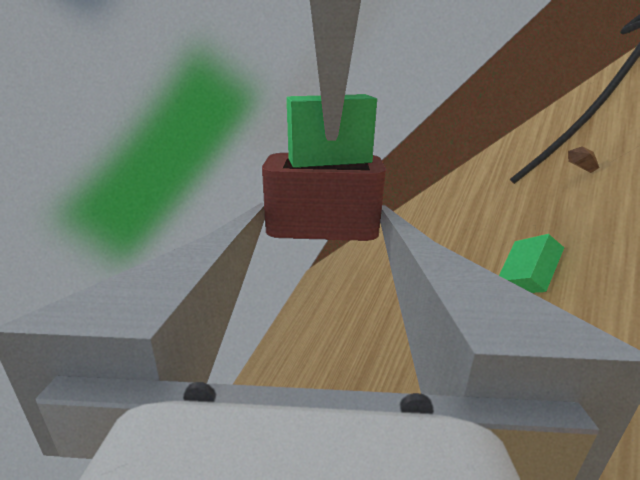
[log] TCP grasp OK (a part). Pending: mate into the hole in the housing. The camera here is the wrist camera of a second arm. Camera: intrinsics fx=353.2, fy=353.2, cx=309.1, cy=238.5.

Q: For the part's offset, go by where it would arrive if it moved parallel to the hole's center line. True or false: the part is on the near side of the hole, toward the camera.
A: False
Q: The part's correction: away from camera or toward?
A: Toward the camera.
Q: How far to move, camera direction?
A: 3.2 mm toward the camera.
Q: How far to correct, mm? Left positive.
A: 1.4 mm
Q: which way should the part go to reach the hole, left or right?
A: left
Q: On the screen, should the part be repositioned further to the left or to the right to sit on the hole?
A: It should be repositioned further to the left.
